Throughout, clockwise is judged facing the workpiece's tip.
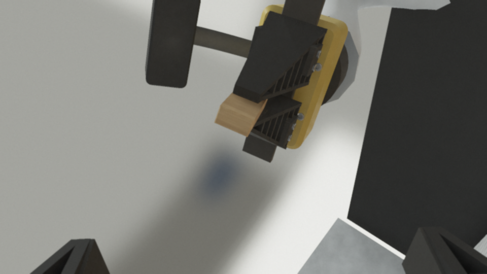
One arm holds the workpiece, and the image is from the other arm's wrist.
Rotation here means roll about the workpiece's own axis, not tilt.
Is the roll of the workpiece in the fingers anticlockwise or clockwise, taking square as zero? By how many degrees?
5.3 degrees clockwise
